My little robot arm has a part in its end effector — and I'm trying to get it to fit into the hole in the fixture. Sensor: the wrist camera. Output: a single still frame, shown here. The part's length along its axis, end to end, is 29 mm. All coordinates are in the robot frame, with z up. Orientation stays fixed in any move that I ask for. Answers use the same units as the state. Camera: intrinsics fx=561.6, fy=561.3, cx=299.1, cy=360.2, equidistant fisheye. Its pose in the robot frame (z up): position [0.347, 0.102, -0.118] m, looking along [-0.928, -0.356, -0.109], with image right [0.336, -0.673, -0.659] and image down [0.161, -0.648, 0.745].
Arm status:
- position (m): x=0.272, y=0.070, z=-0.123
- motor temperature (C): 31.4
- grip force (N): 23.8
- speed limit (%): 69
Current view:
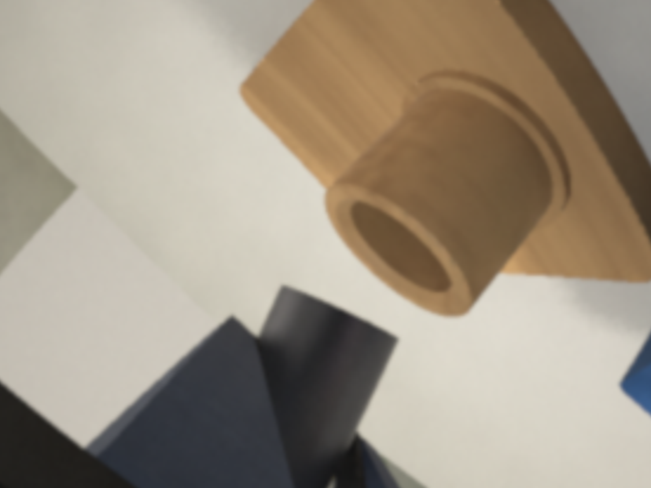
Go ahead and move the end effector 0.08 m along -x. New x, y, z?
x=0.192, y=0.070, z=-0.123
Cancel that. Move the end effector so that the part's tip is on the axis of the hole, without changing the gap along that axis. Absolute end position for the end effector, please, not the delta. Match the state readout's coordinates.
x=0.273, y=0.070, z=-0.123
